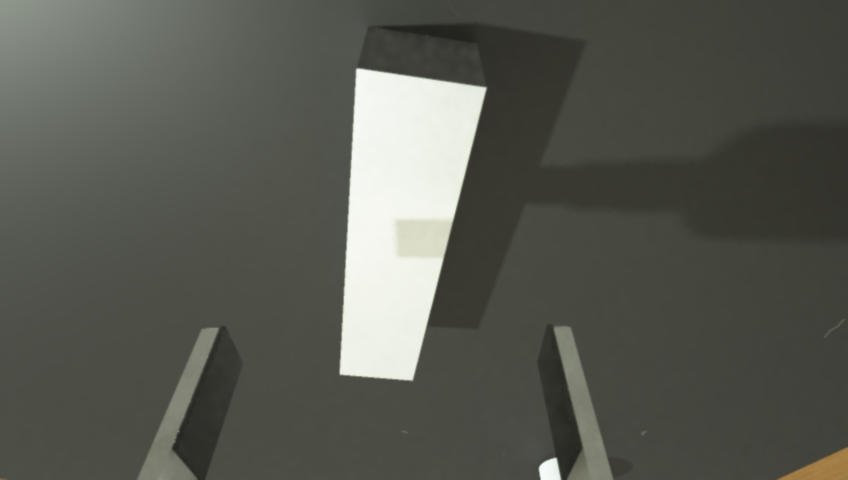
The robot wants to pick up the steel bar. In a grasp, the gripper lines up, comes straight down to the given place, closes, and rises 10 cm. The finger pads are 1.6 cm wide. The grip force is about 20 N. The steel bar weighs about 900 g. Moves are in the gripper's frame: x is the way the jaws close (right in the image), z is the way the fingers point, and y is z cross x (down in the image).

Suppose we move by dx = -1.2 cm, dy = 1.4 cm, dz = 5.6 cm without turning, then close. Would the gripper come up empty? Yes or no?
No

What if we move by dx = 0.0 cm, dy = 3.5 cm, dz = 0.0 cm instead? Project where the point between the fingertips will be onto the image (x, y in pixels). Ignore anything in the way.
(395, 414)

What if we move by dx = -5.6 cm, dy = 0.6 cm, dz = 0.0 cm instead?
(171, 358)

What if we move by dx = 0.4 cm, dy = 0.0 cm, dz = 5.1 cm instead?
(410, 212)

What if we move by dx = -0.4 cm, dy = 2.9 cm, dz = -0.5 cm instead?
(379, 420)

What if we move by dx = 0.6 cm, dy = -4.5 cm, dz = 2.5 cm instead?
(411, 129)

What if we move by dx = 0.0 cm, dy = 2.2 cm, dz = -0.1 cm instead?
(392, 395)

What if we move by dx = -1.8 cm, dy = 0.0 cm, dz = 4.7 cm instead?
(339, 221)
